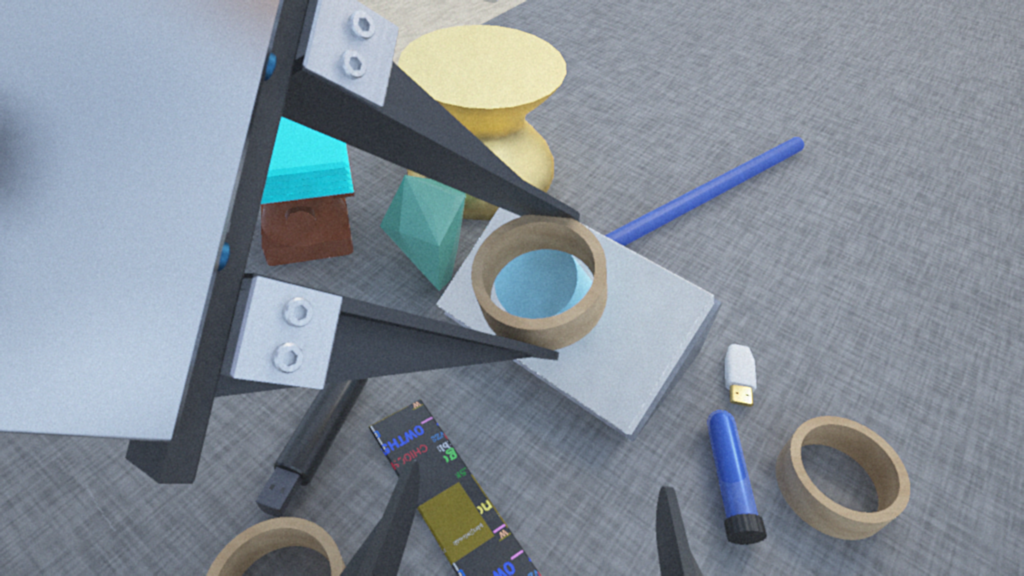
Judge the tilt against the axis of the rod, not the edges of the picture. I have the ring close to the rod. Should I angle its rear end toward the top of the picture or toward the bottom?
Bottom

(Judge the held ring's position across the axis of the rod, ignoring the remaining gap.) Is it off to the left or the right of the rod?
right

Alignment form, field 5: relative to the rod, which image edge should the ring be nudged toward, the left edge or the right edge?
Left edge

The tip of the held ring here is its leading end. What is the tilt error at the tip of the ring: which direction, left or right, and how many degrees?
Left, 8.9°

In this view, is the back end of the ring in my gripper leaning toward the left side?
No

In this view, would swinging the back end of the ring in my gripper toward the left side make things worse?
No

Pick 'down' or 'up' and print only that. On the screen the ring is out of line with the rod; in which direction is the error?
down
